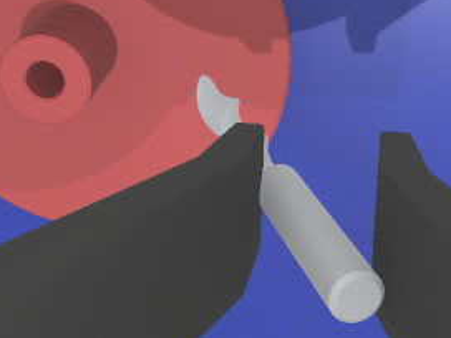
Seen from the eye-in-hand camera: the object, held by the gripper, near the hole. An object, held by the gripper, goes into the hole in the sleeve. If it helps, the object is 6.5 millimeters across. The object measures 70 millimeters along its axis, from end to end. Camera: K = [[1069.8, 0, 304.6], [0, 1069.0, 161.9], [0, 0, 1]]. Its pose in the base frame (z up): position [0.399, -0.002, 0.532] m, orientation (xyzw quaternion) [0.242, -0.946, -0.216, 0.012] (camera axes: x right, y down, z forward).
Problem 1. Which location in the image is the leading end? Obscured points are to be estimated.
[208, 92]
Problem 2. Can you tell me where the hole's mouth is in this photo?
[44, 81]
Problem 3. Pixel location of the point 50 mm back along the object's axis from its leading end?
[301, 221]
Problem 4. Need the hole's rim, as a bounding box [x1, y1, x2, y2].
[24, 62, 63, 99]
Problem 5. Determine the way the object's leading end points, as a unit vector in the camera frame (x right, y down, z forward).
[-0.31, -0.38, 0.87]
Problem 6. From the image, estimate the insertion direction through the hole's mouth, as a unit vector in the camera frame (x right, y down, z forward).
[0.08, -0.41, 0.91]
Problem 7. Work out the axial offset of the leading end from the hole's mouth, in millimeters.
13.9 mm
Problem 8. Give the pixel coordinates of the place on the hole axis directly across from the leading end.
[19, 109]
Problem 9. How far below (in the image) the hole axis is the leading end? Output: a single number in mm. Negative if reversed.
-4.1
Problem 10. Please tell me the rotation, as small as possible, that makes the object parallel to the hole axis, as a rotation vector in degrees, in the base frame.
[-12, 20, 0]
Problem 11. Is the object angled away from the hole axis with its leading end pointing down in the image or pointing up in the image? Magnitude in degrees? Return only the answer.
down, 1.1°
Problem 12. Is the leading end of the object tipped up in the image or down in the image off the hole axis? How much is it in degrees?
down, 1.1°
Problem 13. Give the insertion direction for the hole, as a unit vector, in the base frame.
[0.00, 0.00, -1.00]
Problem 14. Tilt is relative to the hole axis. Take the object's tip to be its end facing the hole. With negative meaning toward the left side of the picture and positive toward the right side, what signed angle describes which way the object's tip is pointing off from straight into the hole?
-22.8°
